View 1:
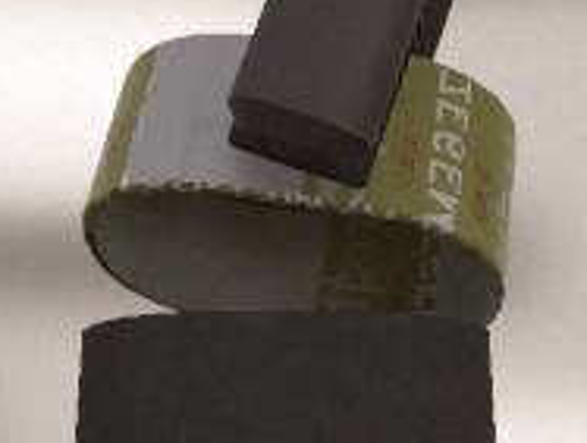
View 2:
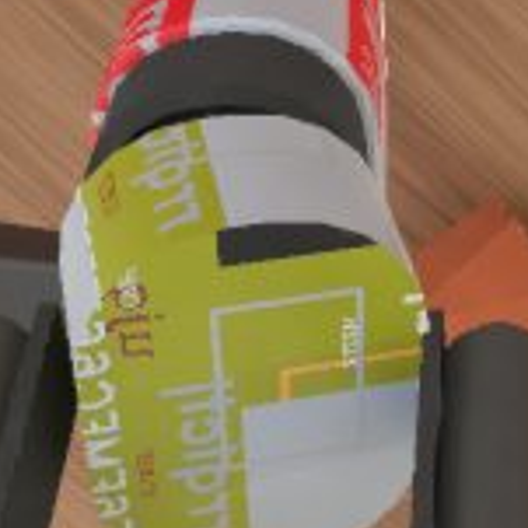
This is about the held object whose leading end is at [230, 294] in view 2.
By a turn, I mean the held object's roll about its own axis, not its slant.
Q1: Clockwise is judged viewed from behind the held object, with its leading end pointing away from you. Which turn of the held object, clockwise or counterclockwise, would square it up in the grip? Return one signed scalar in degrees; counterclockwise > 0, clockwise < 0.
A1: 2

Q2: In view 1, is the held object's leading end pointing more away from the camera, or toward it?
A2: toward

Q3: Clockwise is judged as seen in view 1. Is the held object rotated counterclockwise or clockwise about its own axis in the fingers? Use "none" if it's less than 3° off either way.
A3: none
